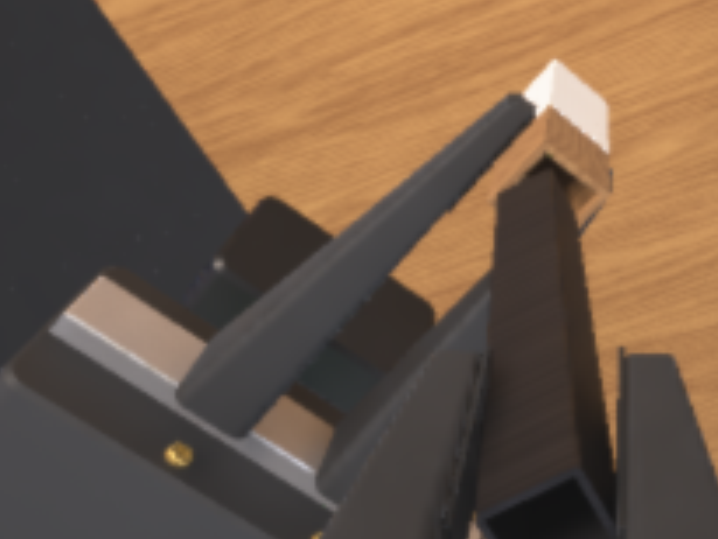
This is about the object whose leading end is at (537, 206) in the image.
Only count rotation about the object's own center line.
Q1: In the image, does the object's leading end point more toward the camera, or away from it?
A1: away
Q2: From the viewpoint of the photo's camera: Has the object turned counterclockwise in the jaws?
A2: yes
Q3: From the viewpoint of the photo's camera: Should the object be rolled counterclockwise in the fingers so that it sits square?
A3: no
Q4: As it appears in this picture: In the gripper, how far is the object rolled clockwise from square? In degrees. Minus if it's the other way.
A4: -27
